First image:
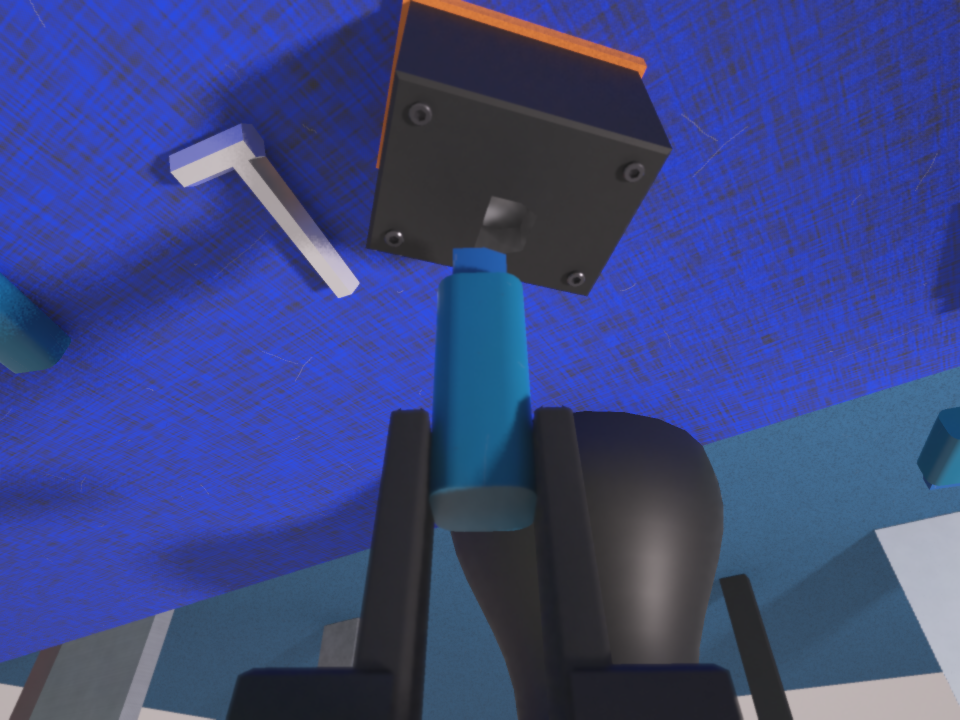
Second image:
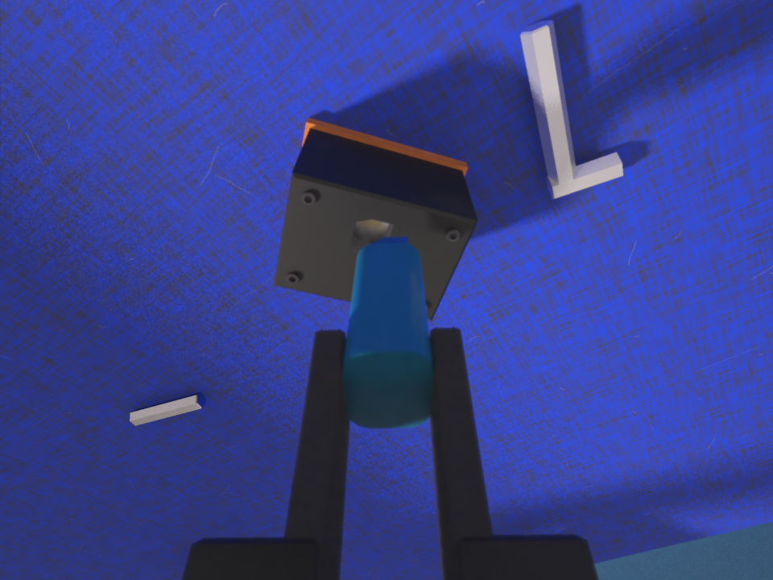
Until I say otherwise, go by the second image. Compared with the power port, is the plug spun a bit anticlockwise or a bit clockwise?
anticlockwise
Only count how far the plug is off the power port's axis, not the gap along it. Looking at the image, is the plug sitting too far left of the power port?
No
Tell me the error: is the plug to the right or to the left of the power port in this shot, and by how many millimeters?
To the right, 5.4 millimeters
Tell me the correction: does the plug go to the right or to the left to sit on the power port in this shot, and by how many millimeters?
To the left, 5.4 millimeters
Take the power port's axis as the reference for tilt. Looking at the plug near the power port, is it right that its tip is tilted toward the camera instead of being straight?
No
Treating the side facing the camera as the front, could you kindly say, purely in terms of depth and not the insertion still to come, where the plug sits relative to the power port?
In front of it
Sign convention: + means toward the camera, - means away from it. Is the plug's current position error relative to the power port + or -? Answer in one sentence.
The error is +.
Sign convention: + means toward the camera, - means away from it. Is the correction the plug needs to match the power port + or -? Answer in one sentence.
The correction is -.
